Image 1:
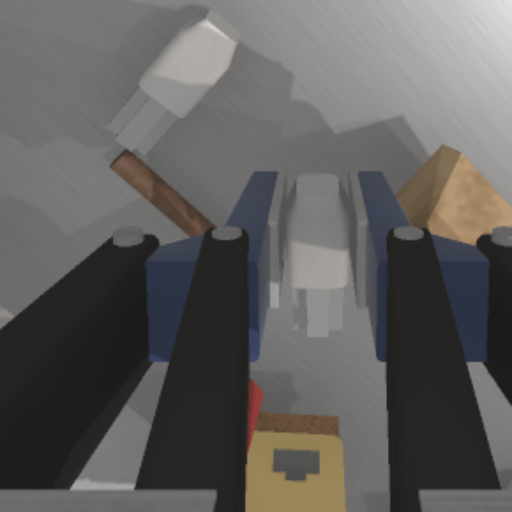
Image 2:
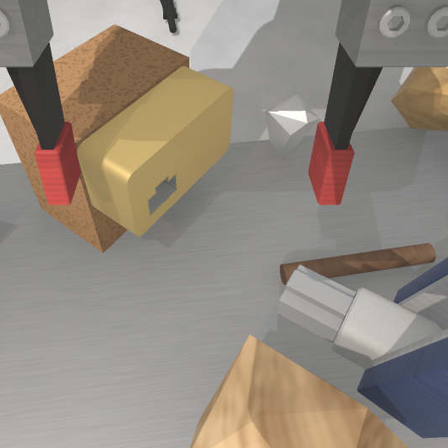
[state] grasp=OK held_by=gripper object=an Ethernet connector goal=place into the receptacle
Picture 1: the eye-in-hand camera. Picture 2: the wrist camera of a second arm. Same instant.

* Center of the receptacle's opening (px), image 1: (296, 461)
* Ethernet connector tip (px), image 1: (317, 321)
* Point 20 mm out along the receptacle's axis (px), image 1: (301, 402)
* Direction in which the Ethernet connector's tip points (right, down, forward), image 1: [0.00, 0.92, 0.40]
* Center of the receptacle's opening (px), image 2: (162, 194)
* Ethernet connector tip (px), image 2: (287, 288)
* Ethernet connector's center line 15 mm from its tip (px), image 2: (345, 318)
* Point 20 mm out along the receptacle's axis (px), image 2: (219, 229)
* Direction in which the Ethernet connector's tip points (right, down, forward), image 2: [-0.83, -0.40, 0.39]
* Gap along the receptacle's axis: 43 mm
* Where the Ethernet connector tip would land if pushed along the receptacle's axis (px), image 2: (158, 206)
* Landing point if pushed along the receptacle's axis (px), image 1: (305, 452)
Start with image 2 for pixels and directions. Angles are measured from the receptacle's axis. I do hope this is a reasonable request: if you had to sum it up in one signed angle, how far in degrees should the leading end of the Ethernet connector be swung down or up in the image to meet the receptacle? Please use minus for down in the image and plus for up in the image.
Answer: +5°
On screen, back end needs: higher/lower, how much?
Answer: Lower, 5°
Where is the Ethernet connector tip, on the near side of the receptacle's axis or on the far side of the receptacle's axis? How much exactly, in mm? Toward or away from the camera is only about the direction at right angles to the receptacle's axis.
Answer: Far side, 1 mm
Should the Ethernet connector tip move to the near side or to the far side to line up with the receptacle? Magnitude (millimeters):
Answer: Near side, 1 mm
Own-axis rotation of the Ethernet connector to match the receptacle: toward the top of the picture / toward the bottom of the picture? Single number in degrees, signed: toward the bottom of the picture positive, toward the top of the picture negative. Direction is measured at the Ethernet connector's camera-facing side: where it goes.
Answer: 0
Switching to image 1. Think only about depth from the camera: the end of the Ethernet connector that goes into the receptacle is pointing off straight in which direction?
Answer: Away from the camera
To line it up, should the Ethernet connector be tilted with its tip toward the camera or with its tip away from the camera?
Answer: Tilt it 3° with its tip toward the camera.
